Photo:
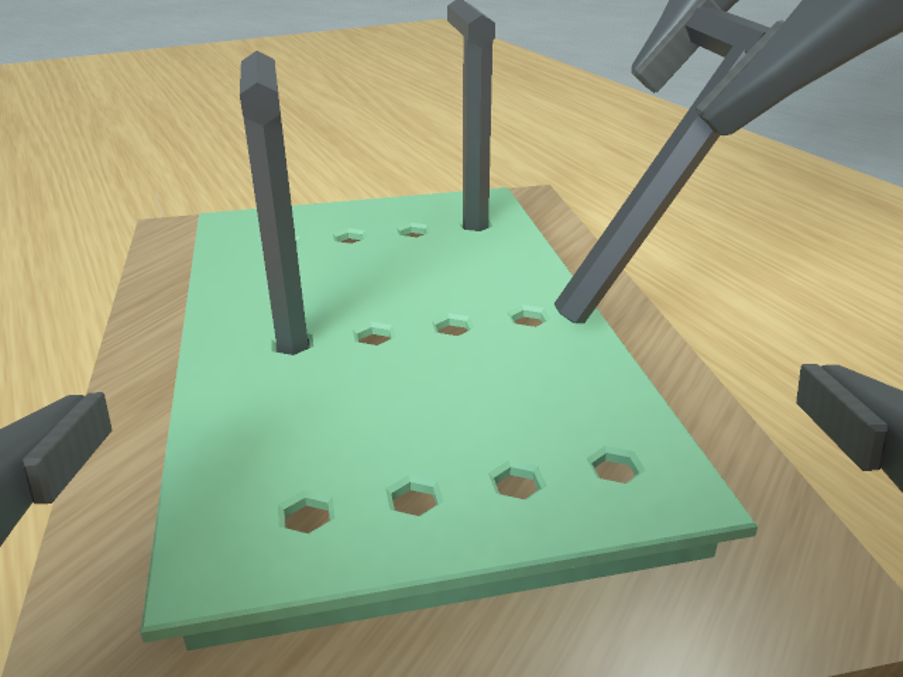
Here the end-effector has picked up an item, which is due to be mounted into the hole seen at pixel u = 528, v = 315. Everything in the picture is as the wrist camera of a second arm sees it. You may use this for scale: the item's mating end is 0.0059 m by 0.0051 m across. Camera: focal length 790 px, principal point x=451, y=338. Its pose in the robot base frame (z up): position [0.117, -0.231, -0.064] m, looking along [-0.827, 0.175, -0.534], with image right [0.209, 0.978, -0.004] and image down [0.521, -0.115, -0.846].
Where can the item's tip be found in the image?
x=567, y=315
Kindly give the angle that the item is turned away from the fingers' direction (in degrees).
10.4°
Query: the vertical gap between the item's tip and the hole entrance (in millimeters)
5.5 mm
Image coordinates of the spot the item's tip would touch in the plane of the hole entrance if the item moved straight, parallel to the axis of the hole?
x=565, y=343
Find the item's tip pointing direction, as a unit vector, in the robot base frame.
[0.00, -0.52, -0.85]
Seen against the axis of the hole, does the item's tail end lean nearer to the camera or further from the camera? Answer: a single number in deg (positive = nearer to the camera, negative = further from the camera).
-11.7
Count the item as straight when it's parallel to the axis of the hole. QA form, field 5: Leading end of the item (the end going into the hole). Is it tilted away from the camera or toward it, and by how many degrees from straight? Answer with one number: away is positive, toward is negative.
-11.7°
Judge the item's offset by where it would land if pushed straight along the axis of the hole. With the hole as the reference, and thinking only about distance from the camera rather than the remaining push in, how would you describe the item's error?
Closer to the camera than the target
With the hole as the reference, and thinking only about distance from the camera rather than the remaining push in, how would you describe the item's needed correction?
Further from the camera
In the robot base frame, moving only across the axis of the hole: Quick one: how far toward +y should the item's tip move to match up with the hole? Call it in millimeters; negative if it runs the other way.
-3.3
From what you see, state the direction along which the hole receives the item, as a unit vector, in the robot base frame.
[0.00, 0.00, -1.00]
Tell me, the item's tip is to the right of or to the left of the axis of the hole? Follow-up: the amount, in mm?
right, 6.5 mm
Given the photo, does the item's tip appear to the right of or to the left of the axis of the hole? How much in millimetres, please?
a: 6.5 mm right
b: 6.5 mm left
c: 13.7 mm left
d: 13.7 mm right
a
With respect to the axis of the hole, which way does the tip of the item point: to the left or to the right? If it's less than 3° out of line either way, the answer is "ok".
left
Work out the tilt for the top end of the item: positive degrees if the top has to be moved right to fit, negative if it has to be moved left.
-29.4°
